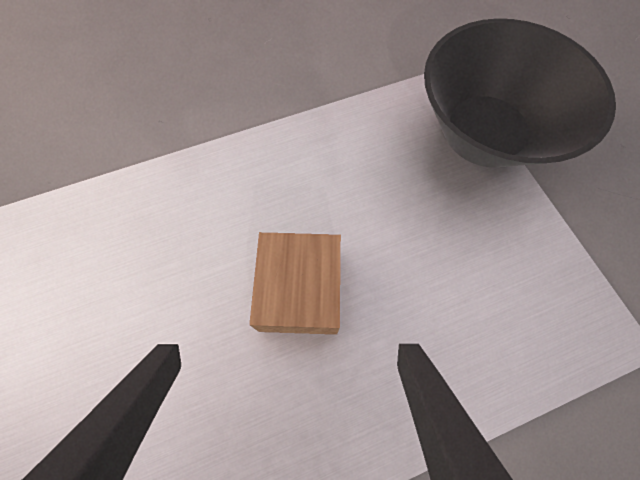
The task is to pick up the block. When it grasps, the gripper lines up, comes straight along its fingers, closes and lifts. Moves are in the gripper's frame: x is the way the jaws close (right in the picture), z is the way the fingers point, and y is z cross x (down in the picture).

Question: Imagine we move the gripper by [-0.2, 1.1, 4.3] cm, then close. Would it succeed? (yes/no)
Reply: no

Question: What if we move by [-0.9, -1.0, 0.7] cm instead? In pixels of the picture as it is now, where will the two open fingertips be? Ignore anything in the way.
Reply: [158, 315] and [368, 314]

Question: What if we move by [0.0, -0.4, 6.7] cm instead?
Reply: [229, 264] and [370, 264]

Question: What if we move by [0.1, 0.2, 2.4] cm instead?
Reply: [206, 320] and [387, 320]

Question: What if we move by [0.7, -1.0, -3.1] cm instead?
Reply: [155, 404] and [461, 404]

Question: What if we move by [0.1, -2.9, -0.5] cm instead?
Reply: [164, 281] and [413, 280]

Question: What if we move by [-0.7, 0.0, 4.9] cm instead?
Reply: [204, 287] and [359, 287]

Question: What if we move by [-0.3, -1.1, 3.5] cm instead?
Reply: [201, 278] and [374, 277]
